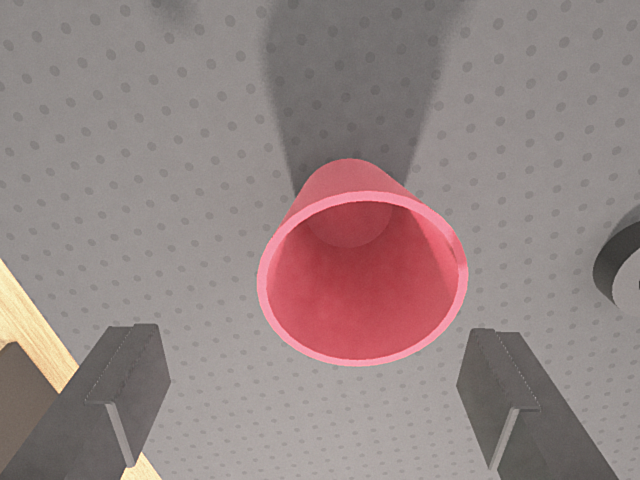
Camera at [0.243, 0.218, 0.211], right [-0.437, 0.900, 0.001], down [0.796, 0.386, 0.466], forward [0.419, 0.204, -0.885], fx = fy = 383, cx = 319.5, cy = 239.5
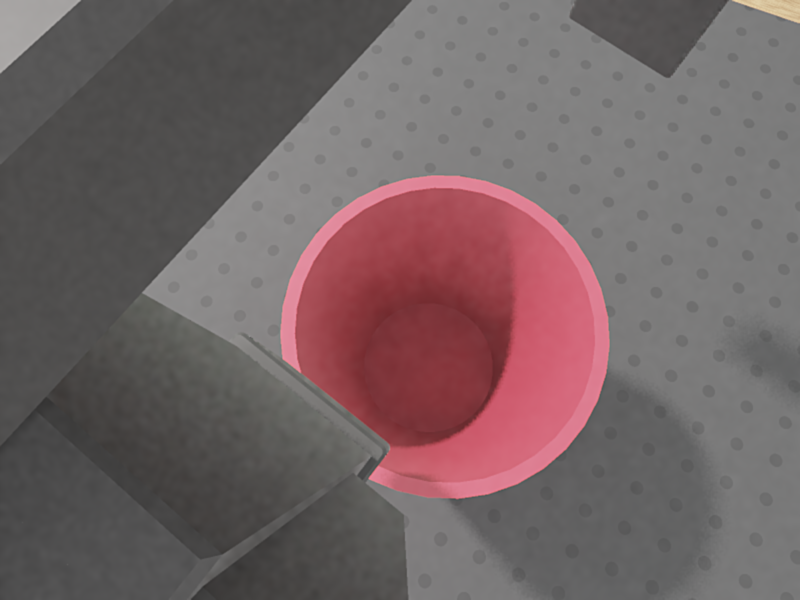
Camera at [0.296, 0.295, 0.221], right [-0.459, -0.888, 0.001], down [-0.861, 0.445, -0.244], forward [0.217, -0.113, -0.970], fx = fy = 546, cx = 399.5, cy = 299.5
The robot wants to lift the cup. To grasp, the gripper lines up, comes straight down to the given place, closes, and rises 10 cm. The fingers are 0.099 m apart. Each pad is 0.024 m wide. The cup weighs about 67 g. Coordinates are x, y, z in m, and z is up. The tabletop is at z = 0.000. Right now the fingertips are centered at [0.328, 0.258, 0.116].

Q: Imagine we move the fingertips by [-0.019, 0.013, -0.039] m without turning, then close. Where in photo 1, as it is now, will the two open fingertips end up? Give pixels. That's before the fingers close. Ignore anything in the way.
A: [242, 263] and [483, 266]

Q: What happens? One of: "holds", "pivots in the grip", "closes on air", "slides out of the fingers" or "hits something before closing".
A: holds

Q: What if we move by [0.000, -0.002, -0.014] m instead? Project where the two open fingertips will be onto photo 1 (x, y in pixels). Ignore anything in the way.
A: [173, 325] and [445, 329]

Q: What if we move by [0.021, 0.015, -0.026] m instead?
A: [208, 352] and [441, 356]
